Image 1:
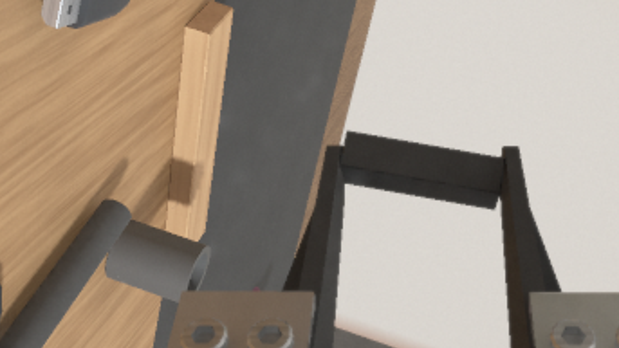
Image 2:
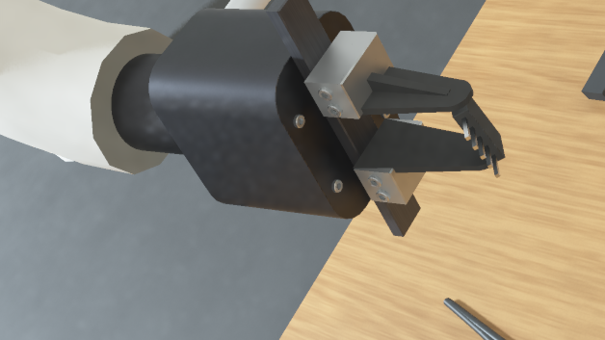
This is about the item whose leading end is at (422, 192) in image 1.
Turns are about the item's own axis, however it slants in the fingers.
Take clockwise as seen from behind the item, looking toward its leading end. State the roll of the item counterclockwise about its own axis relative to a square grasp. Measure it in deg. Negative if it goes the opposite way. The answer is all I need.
-10
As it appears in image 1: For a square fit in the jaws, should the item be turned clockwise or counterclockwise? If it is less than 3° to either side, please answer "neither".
Counterclockwise
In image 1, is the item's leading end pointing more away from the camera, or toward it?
Away
